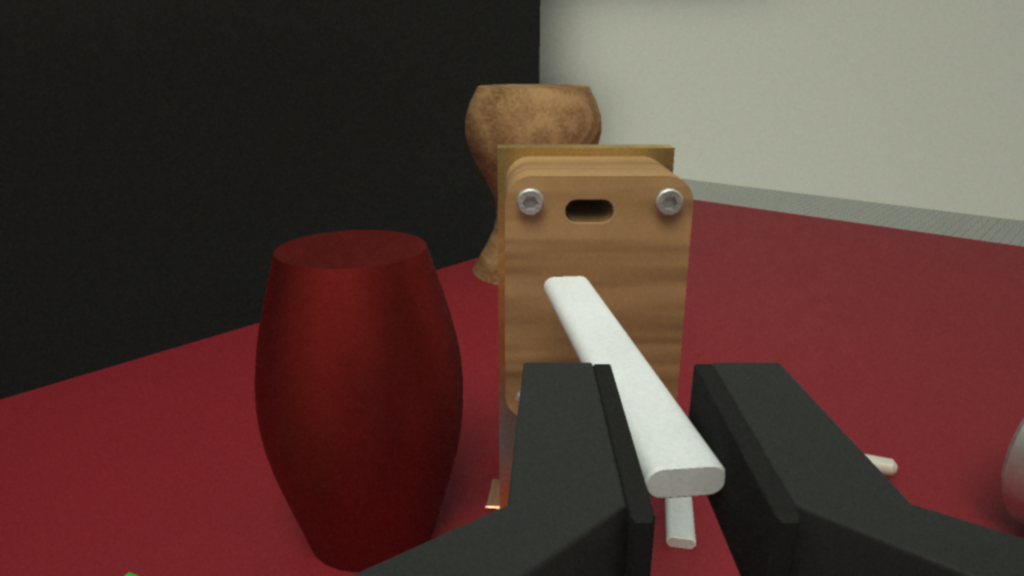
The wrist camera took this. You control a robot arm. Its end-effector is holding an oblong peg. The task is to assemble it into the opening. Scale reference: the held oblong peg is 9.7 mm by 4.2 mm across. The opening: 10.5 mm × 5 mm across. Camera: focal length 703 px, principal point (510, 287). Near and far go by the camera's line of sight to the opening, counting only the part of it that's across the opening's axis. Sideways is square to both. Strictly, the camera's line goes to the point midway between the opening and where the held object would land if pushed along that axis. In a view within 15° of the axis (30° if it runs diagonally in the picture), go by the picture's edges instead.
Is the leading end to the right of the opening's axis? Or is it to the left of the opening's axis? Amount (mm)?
left, 9.8 mm

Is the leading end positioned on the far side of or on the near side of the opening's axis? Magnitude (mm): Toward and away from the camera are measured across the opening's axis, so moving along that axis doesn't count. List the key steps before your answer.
Leading end at (566, 285), opening at (589, 211)
Gap along the axis ≈ 10.4 mm
Pushed straight in, it lands at (562, 271)
Its miss has a component of 47.7 px to the far side
Scale that way ≈ 4.37 px/mm
Offset = 47.7 / 4.37 = 10.9 mm
Final answer: far side, 10.9 mm

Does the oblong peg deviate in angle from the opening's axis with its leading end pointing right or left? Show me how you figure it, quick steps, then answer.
Leading end at (566, 285)
50 mm back along its center line: (632, 393)
If it were straight, that would be at (592, 396)
The difference has a component of 38.1 px right
At about 7.07 px/mm, that's 38.1 / 7.07 = 5.4 mm
Its rear end leans asin(5.4 / 50) = 6° that way, so its leading end points left
Final answer: left

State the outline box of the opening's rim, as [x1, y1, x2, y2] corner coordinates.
[565, 199, 613, 222]

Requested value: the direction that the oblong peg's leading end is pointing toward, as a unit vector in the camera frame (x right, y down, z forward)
[-0.11, -0.31, 0.94]

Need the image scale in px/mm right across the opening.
4.6

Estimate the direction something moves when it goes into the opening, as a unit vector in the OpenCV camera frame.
[0.00, -0.32, 0.95]

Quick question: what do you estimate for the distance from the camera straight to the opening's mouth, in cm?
15.5 cm
